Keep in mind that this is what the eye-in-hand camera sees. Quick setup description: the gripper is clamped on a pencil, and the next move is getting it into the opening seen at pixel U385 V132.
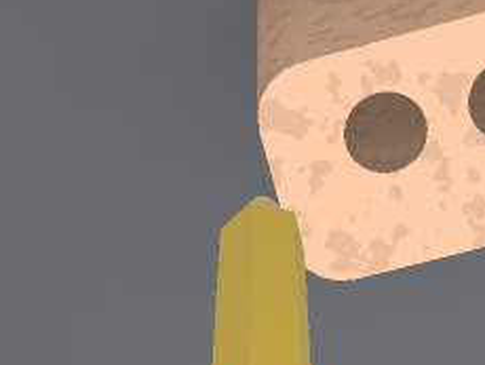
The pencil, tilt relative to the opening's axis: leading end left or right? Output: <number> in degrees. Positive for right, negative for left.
0
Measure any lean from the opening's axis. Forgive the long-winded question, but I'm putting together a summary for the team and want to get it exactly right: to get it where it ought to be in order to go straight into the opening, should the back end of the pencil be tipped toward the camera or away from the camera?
Away
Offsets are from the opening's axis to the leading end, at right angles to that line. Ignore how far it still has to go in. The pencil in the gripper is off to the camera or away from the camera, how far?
Away from the camera, 1 mm.
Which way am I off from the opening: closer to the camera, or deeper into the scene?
Deeper into the scene.
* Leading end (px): (262, 197)
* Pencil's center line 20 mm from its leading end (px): (262, 277)
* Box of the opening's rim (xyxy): [344, 92, 427, 172]
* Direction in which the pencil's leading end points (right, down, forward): [0.01, -0.54, 0.84]
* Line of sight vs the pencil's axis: 20°
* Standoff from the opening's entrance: 11 mm
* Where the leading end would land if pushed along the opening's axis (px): (262, 158)
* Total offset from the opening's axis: 13 mm
